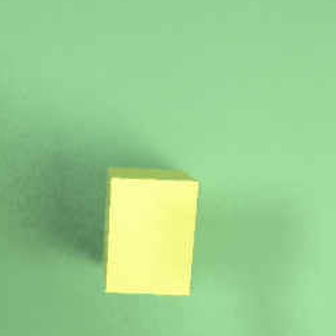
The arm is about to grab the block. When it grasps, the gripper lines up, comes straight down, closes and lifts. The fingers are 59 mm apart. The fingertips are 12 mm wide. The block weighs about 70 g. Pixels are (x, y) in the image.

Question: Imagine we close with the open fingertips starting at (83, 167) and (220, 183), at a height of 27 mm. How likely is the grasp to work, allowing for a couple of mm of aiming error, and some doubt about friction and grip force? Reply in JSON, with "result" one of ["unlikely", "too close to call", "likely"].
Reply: {"result": "likely"}
